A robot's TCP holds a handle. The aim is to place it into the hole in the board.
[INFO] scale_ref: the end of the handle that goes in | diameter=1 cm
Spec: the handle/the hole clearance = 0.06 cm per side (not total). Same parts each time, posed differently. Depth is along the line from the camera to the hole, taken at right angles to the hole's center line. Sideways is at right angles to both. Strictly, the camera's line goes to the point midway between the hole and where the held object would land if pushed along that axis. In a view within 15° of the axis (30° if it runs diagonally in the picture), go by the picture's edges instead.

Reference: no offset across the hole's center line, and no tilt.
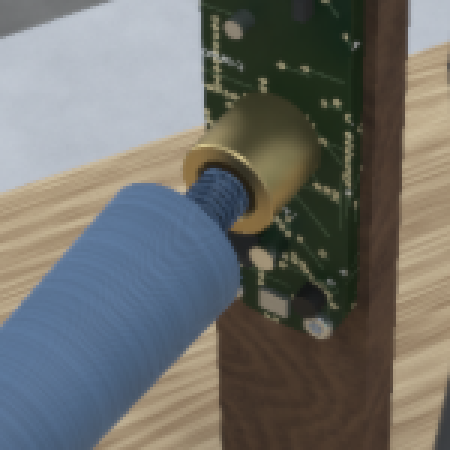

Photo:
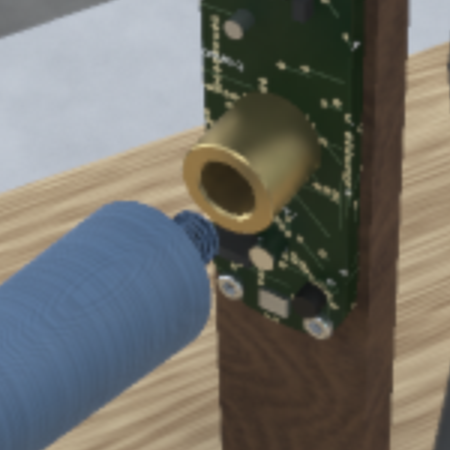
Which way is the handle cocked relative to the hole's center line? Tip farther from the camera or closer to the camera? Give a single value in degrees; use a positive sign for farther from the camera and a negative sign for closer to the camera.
13
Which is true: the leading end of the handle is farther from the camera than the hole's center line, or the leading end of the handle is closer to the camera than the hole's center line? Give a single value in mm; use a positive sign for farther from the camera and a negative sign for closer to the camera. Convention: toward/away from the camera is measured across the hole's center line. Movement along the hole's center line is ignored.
3.4

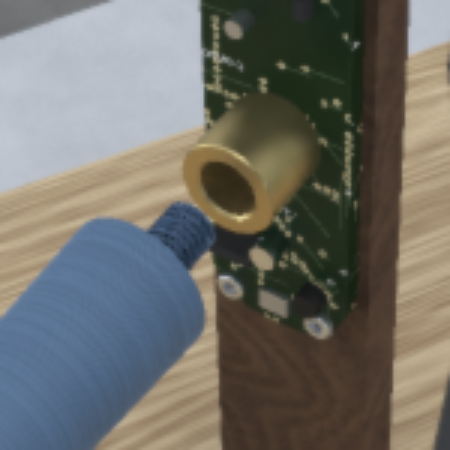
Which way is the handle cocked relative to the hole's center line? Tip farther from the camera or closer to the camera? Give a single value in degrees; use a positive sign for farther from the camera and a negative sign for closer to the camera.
0
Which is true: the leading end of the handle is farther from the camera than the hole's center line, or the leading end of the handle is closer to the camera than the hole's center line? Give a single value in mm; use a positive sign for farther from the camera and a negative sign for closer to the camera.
0.5
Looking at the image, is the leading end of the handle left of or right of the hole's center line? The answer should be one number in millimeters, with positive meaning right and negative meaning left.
-0.3

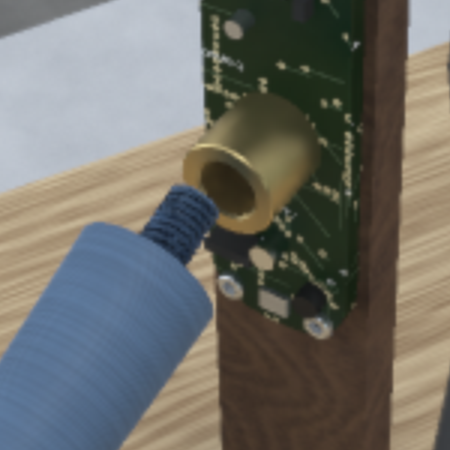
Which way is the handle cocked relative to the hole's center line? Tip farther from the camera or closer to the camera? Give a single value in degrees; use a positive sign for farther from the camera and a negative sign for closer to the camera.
-12
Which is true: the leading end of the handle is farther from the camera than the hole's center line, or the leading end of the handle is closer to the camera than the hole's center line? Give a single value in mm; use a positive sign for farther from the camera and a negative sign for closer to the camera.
2.1
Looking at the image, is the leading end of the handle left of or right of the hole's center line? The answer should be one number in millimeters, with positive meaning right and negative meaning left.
-2.5

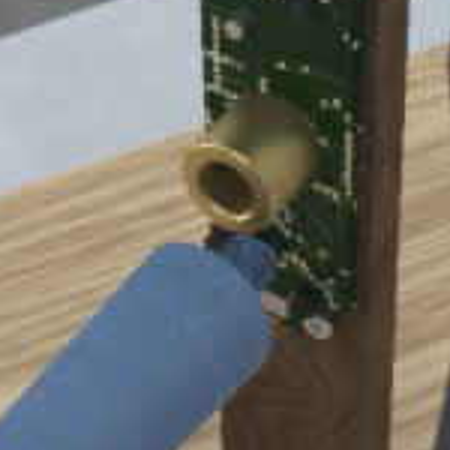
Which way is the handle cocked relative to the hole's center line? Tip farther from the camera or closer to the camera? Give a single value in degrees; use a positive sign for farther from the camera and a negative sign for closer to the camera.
5
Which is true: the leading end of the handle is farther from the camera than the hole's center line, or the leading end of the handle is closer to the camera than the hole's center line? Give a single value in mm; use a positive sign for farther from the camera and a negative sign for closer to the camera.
8.2
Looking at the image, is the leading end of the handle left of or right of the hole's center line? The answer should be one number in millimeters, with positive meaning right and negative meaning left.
11.1

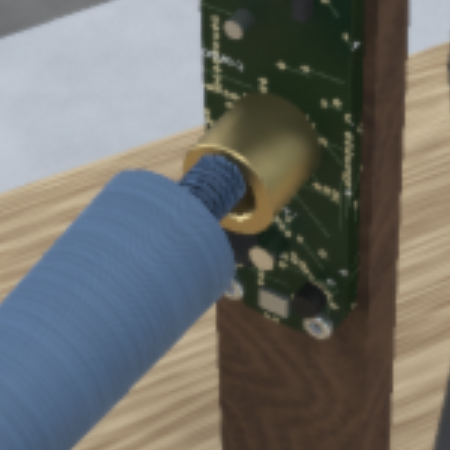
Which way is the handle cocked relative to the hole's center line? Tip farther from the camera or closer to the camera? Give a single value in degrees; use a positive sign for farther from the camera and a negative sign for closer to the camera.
-2
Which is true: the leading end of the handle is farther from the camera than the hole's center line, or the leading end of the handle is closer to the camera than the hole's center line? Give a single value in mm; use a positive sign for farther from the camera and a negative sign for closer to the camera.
-4.8

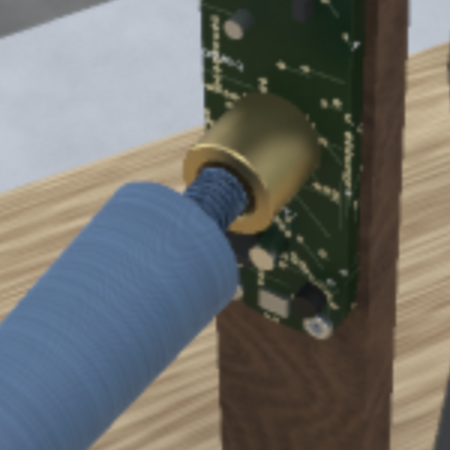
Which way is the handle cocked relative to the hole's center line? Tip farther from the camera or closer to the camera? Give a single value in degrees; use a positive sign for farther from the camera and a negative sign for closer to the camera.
0
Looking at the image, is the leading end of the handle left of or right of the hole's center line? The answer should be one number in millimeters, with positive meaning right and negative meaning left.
-0.3

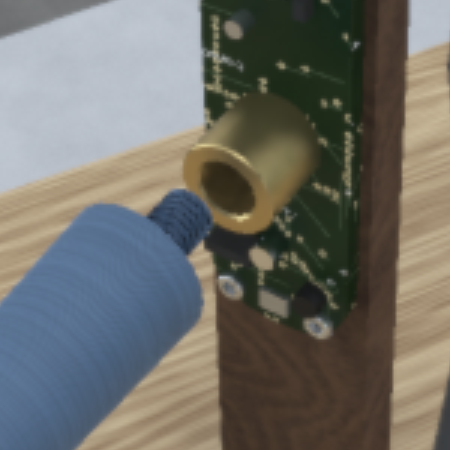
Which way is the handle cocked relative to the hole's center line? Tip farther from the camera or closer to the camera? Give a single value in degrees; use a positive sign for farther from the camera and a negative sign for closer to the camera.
0
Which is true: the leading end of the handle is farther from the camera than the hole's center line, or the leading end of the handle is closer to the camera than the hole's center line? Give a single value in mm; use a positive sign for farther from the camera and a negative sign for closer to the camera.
1.2
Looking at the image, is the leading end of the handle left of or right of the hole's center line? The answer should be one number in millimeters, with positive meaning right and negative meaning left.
-2.1
